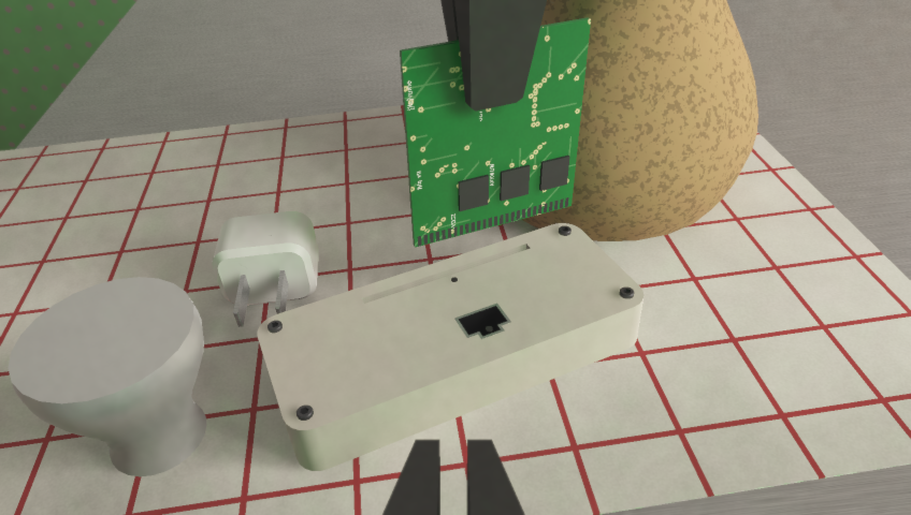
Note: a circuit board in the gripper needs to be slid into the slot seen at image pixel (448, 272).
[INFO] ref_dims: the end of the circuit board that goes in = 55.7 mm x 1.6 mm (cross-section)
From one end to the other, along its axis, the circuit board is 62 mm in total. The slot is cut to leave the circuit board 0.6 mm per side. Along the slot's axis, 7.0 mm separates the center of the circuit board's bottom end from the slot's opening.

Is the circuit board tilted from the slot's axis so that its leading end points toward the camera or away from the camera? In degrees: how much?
toward, 1°

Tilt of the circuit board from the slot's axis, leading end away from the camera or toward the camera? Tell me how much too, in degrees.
toward, 1°

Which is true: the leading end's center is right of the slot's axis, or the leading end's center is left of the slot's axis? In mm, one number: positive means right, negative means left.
15.4

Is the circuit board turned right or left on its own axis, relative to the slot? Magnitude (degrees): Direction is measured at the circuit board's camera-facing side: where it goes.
left, 1°

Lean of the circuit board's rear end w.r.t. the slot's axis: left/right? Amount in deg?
right, 2°

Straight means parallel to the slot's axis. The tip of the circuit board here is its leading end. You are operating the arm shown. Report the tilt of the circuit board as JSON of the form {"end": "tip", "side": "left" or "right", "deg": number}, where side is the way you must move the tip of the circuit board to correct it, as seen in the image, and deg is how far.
{"end": "tip", "side": "right", "deg": 2}

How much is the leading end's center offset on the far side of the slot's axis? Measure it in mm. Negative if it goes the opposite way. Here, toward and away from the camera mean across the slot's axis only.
14.2

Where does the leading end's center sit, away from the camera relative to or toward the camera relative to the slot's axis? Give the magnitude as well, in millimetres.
away, 14.2 mm

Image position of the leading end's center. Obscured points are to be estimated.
[495, 225]

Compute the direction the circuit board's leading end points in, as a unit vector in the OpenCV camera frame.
[0.02, 0.79, 0.61]

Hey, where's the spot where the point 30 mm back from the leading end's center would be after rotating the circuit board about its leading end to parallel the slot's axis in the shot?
[493, 143]
